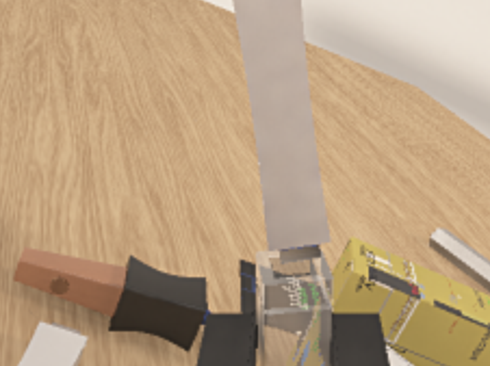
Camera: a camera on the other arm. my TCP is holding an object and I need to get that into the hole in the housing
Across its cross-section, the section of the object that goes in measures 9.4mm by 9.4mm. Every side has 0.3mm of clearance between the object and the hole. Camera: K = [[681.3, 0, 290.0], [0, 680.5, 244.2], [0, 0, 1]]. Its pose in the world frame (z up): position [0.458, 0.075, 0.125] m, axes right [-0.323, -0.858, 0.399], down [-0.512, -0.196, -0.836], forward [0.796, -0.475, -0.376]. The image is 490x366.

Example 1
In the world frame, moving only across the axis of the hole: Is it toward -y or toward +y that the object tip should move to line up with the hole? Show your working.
Move to the right ≈ -1.4 mm, along [-0.33, -0.86, 0.40]
Move further from the camera ≈ -0.2 mm, along [0.94, -0.34, 0.06]
y: -1.4 × -0.86 + -0.2 × -0.34 = 1.3 mm
Final answer: +y

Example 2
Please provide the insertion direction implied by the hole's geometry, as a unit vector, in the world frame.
[-0.09, -0.39, -0.92]

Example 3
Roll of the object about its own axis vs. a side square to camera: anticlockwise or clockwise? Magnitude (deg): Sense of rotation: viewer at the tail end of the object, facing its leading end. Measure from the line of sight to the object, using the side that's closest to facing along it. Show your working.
Across its leading end, its midline runs from [280, 254] to [317, 248]
Square to the camera, that would run from [280, 253] to [317, 248]
So it's rolled about 2° anticlockwise
Final answer: anticlockwise, 2°

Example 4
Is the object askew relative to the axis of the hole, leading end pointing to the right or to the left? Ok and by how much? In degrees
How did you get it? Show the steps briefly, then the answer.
Leading end at [299, 251]
50 mm back along its center line: [270, 37]
If it were straight, that would be at [300, 33]
The difference has a component of 29.7 px to the left
At about 4.97 px/mm, that's 29.7 / 4.97 = 6.0 mm
Its tail end leans asin(6.0 / 50) = 7° that way, so its leading end points to the right
Final answer: right, 7°

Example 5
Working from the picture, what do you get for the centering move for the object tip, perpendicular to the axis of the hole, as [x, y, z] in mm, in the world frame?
[0.3, 1.2, -0.6]
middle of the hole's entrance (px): [293, 264]
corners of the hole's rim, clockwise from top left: [269, 256], [310, 253], [318, 273], [275, 277]
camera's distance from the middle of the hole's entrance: 16.3 cm
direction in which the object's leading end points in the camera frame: [0.12, 0.86, 0.49]
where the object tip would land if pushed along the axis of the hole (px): [299, 264]
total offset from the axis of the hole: 1.4 mm
